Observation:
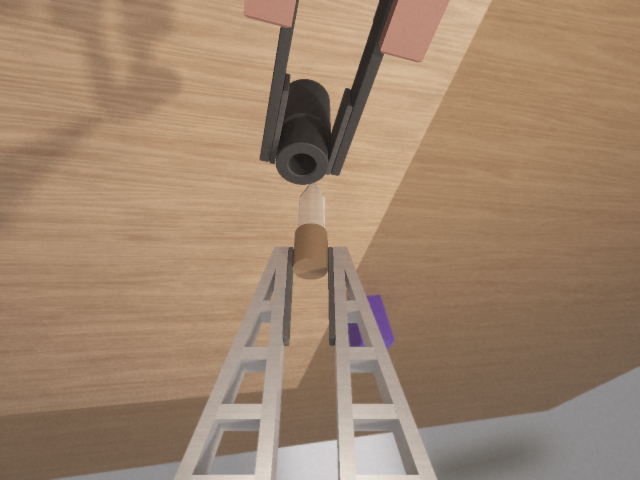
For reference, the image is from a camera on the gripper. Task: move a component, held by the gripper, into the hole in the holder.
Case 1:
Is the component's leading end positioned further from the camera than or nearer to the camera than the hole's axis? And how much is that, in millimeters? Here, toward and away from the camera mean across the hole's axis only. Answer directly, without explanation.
3.4 mm nearer

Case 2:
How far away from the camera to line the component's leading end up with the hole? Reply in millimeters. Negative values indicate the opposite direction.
3.4

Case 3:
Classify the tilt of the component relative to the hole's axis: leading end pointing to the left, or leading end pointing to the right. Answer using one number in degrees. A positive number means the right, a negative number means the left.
0

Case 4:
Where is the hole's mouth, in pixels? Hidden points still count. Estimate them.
x=301, y=165

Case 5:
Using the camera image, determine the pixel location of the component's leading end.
x=312, y=184

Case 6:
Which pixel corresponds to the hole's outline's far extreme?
x=301, y=176

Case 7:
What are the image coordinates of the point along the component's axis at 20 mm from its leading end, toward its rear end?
x=311, y=223

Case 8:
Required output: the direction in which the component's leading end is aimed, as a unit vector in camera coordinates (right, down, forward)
[0.00, -0.75, 0.66]

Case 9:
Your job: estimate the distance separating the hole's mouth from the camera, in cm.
15.9 cm

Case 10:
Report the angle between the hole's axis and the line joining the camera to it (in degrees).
38

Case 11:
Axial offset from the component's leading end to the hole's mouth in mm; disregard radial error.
15.5 mm

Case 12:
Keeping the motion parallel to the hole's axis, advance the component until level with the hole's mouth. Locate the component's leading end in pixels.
x=312, y=159

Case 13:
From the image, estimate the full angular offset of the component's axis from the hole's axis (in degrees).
0
